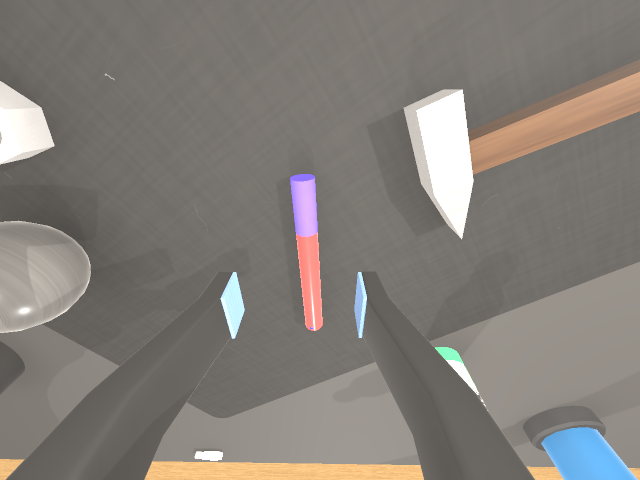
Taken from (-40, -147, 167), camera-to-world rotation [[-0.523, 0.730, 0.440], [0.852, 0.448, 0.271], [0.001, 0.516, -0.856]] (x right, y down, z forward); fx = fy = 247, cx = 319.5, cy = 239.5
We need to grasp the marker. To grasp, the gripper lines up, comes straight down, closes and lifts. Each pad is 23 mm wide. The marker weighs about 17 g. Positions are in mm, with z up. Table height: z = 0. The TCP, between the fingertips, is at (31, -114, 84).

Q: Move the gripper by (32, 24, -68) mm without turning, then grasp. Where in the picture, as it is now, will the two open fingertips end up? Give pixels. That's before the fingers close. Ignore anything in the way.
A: (278, 269) and (345, 269)

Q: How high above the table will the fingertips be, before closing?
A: 16 mm

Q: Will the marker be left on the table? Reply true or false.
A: true
